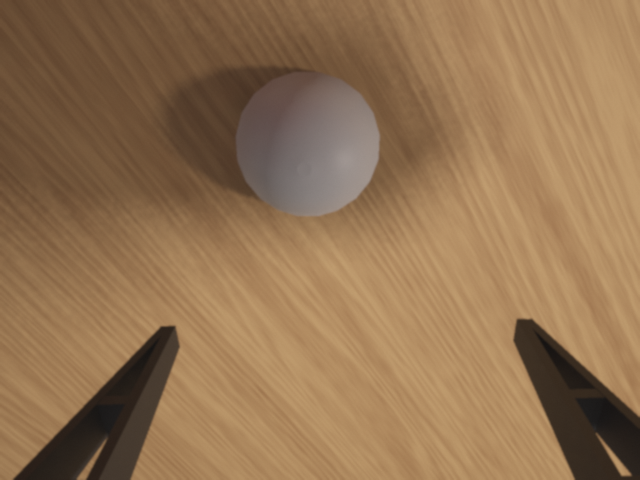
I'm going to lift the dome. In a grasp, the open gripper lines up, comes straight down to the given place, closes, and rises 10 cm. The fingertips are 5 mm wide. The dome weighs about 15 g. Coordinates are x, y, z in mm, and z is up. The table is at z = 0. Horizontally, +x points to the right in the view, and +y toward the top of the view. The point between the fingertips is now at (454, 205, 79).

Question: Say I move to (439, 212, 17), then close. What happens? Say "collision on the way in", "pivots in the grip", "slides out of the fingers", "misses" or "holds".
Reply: slides out of the fingers

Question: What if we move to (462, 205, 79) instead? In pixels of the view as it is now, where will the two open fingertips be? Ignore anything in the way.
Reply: (219, 336) and (558, 330)

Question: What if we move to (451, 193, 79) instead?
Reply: (173, 378) and (493, 373)

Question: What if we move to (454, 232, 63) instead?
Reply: (182, 181) and (513, 170)

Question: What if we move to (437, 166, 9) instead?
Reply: (198, 298) and (387, 294)

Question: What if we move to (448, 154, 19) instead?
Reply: (226, 343) and (418, 340)
